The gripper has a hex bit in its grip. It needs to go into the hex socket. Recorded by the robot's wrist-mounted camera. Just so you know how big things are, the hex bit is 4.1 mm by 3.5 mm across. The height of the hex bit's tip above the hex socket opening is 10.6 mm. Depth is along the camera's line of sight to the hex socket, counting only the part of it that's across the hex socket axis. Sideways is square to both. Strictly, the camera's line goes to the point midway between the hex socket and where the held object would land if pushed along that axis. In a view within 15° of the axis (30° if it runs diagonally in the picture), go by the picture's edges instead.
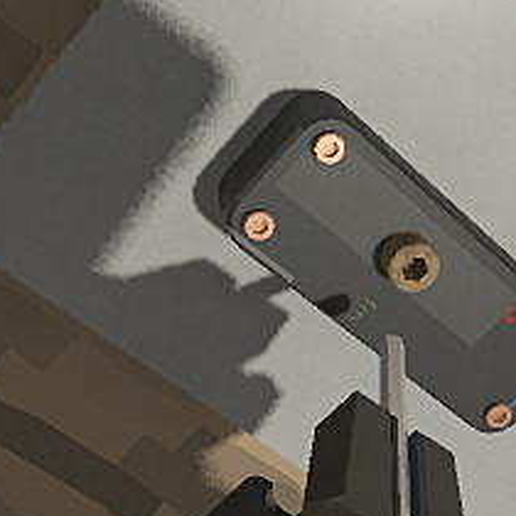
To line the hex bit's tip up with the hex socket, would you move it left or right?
Right

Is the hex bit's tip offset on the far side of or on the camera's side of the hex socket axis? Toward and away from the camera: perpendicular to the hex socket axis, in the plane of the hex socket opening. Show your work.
Tip at [391, 343], hex socket at [414, 269]
Gap along the axis ≈ 10.6 mm
Pushed straight in, it lands at [376, 313]
Its miss has a component of 20.4 px away from the camera
Scale that way ≈ 5.14 px/mm
Offset = 20.4 / 5.14 = 4.0 mm
=> Far side

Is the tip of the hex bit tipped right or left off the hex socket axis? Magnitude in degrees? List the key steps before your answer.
Tip at [391, 343]
10 mm back along its center line: [392, 381]
If it were straight, that would be at [406, 373]
The difference has a component of 16.2 px left
At about 6.38 px/mm, that's 16.2 / 6.38 = 2.5 mm
Its rear end leans asin(2.5 / 10) = 14° that way, so its tip points right
=> Right, 14°

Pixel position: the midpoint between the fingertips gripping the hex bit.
[385, 441]

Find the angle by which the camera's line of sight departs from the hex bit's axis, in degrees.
37°

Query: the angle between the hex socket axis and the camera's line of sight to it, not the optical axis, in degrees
29°

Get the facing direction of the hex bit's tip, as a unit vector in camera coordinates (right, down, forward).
[-0.01, -0.65, 0.76]

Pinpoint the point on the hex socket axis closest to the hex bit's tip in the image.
[431, 297]
